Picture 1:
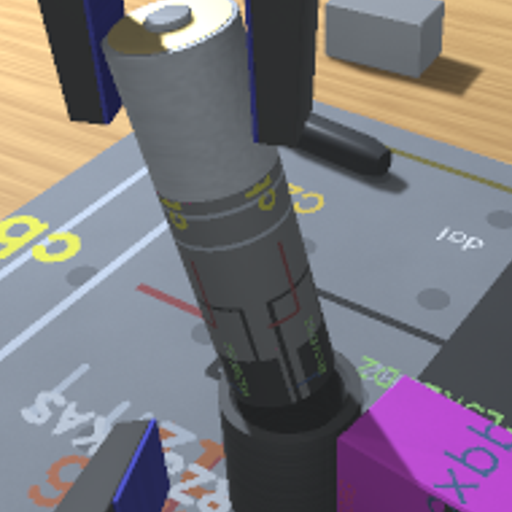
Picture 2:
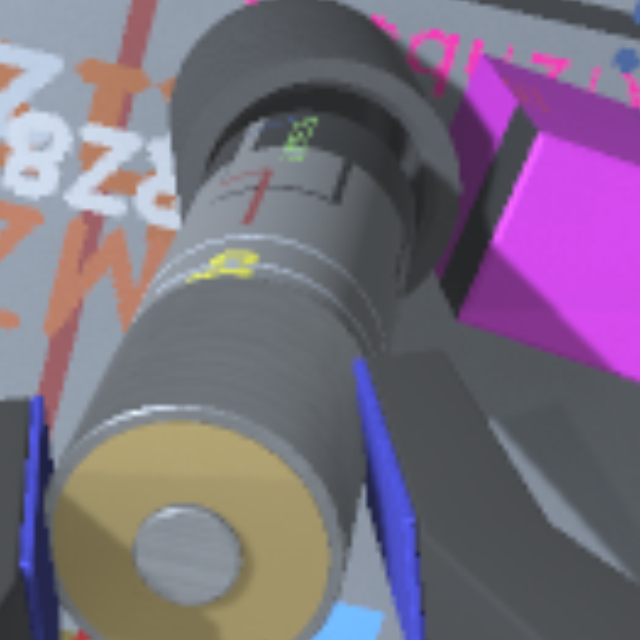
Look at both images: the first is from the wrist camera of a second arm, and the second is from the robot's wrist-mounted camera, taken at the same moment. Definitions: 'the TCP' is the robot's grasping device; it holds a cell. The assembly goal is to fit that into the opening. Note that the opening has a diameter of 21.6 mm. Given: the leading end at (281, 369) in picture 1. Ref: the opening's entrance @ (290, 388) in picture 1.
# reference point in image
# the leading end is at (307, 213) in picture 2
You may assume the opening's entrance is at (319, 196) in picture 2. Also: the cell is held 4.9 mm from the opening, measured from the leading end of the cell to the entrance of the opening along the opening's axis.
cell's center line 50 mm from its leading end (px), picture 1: (207, 141)
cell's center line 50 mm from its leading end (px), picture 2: (232, 426)
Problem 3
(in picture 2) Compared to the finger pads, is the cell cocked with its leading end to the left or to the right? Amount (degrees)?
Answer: right, 12°
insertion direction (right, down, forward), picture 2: [0.00, -0.33, 0.94]
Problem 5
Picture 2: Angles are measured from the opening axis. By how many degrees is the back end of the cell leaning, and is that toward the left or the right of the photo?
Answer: 12°, toward the left.
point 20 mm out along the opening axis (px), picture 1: (287, 311)
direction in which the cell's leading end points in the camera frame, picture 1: [0.19, 0.74, 0.64]
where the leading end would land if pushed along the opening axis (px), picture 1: (282, 387)
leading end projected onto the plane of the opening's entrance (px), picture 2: (303, 198)
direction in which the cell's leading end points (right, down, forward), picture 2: [0.21, -0.35, 0.91]
